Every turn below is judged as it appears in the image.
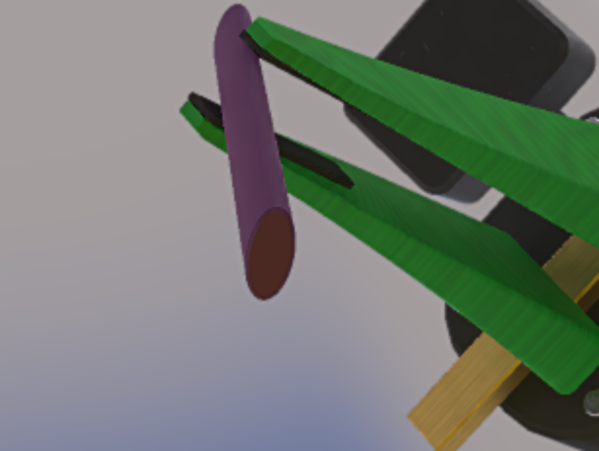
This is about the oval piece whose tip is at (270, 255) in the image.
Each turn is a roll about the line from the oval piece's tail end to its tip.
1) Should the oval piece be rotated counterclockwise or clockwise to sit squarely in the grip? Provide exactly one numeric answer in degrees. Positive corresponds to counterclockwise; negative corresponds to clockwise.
-31
